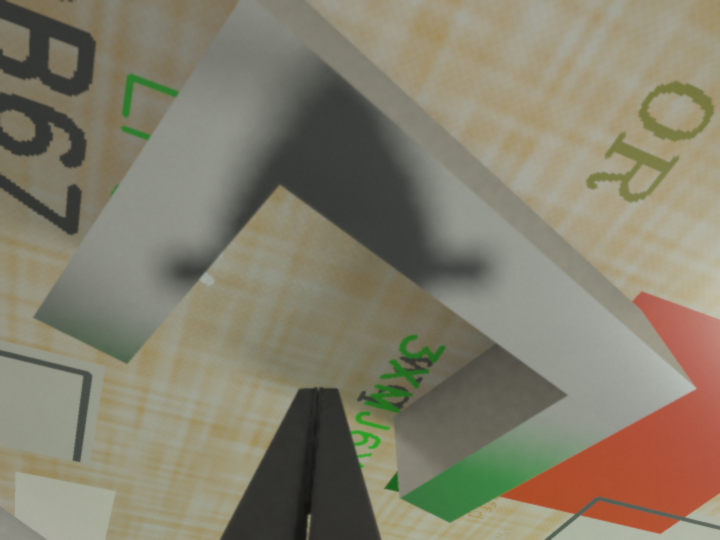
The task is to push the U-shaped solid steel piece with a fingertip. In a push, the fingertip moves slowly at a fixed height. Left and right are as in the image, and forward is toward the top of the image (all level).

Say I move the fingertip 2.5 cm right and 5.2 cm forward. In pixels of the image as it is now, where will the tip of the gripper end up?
(448, 195)

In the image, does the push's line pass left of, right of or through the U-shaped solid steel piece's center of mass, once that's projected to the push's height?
Left of it

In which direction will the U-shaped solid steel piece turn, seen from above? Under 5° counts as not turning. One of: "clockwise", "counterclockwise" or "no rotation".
clockwise
